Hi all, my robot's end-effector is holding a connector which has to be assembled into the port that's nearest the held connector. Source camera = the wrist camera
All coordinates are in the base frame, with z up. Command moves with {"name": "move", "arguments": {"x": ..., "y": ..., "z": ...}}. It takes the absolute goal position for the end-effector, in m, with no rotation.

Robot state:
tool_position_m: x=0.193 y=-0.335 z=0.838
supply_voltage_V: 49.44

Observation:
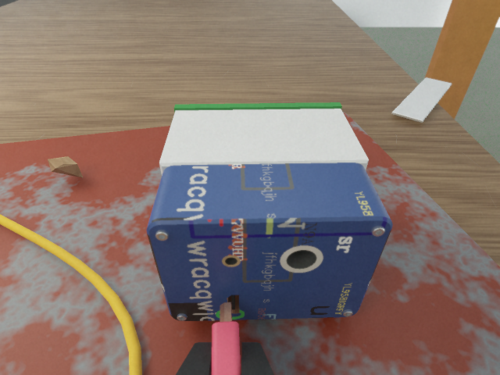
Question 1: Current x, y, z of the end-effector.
x=0.193 y=-0.335 z=0.838
